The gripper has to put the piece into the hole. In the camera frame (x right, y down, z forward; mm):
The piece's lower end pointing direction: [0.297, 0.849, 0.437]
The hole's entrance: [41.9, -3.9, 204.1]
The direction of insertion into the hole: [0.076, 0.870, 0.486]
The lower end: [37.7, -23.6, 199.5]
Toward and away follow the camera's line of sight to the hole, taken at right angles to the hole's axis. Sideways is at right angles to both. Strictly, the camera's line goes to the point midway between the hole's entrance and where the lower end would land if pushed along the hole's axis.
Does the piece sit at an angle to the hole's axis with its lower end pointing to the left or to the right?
Right
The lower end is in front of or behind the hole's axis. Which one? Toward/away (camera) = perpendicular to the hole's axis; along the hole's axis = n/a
Behind
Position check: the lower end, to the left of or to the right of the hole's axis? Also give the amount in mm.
Left, 3.7 mm
